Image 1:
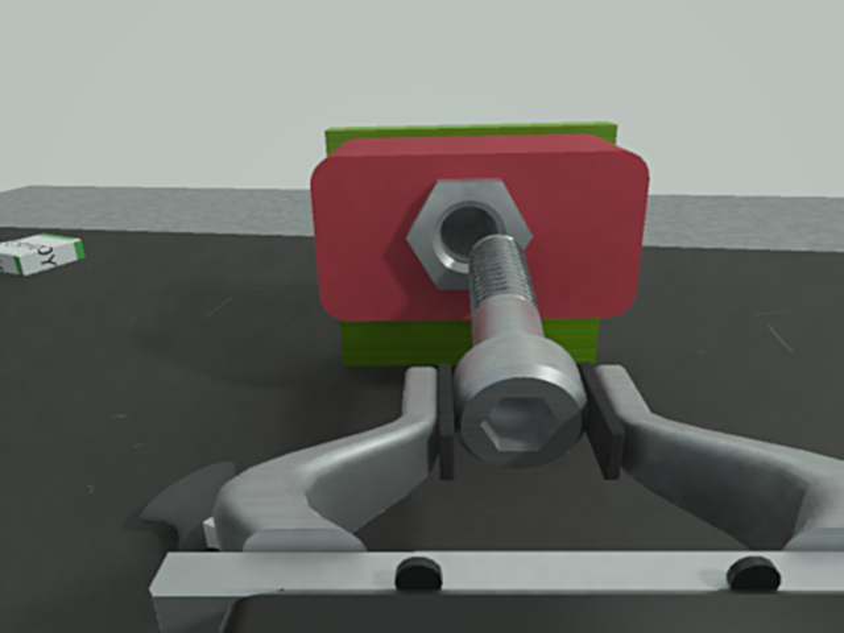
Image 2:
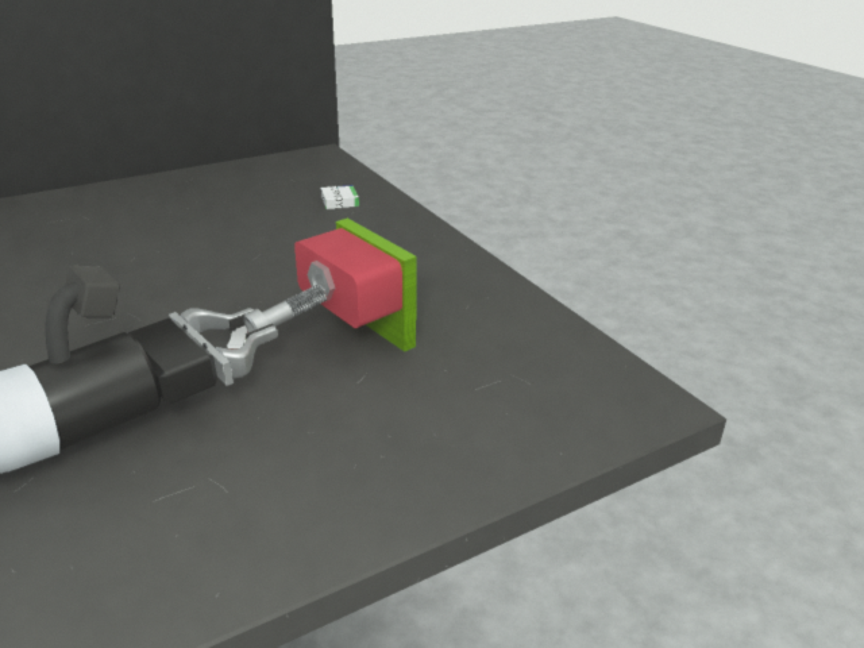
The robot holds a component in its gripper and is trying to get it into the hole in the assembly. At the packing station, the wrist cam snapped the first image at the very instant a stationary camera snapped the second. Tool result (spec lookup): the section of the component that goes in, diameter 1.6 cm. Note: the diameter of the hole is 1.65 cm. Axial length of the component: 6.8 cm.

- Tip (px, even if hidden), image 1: [496, 259]
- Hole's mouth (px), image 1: [469, 237]
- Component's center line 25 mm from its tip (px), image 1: [503, 304]
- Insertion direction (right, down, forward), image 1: [0.02, -0.38, 0.93]
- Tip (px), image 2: [322, 292]
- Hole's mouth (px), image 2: [318, 282]
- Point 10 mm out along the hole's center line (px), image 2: [308, 285]
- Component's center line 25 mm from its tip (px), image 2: [296, 305]
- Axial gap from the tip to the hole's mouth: 1.6 mm
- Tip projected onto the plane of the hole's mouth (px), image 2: [323, 291]
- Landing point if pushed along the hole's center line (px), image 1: [496, 258]
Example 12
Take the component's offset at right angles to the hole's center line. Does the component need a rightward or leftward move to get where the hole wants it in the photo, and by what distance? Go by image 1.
Leftward, 5.7 mm
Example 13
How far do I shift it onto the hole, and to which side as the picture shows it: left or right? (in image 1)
5.7 mm to the left
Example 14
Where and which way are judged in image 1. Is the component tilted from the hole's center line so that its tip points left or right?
Right
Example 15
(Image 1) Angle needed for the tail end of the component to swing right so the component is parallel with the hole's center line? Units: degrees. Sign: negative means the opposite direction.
4
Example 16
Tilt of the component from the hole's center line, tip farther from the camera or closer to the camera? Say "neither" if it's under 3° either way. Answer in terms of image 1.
Closer
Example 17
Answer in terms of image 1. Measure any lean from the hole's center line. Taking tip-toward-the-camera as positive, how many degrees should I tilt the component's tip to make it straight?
-8 degrees
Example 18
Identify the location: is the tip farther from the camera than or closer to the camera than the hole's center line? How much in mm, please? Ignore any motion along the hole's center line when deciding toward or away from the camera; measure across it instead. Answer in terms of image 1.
7.7 mm farther
